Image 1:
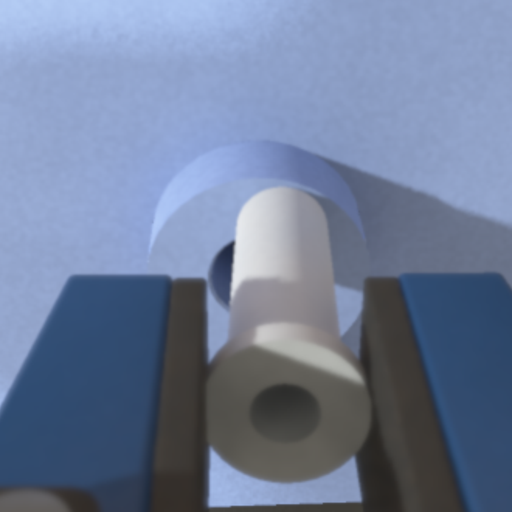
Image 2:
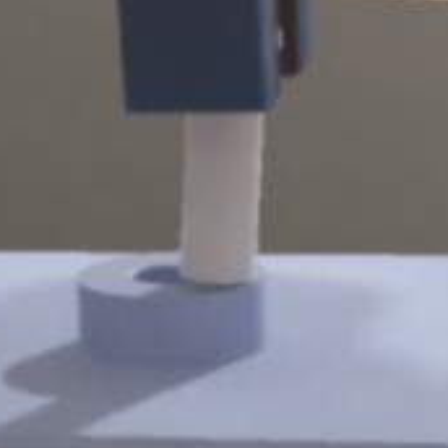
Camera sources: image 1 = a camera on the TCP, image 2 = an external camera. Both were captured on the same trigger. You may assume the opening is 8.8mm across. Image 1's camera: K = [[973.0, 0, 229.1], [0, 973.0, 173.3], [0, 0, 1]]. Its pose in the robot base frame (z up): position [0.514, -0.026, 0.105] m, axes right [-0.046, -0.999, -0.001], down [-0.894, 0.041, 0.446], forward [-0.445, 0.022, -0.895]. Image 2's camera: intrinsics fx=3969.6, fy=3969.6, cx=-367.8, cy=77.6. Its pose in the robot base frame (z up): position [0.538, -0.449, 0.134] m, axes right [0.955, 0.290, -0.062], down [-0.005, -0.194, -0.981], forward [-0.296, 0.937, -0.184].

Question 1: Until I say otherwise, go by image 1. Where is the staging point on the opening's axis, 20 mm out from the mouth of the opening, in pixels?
(265, 423)

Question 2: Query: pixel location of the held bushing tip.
(282, 228)

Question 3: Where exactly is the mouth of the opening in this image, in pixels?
(258, 277)

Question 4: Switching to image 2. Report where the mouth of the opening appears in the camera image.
(171, 274)

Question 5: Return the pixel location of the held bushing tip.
(217, 275)

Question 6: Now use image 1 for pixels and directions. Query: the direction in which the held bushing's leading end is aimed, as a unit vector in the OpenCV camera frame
[0.04, -0.38, 0.93]

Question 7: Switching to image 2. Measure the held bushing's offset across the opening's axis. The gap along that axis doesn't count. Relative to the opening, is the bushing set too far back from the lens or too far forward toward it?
Too far forward toward the lens, 3.1 mm.

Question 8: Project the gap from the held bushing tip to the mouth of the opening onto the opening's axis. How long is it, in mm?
0.5 mm

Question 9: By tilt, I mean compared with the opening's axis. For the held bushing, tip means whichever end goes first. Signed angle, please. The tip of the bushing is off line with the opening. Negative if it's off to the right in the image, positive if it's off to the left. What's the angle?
4.7°

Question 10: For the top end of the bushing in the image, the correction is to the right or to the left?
left

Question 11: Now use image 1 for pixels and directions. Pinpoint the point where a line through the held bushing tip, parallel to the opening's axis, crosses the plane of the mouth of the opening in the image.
(281, 225)

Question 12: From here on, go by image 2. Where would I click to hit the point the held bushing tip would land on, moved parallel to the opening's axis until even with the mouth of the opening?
(217, 279)

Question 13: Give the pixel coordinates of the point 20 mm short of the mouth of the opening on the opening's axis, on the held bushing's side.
(164, 96)

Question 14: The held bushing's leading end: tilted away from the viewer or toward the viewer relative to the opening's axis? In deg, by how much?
Toward, 1.4°

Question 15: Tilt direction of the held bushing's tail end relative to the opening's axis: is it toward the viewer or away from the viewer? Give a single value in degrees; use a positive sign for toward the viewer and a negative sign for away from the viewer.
-1.4

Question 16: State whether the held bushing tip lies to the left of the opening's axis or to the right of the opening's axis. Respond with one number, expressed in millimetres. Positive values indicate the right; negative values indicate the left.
5.0

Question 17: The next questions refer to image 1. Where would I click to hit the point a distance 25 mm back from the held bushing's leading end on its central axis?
(284, 391)
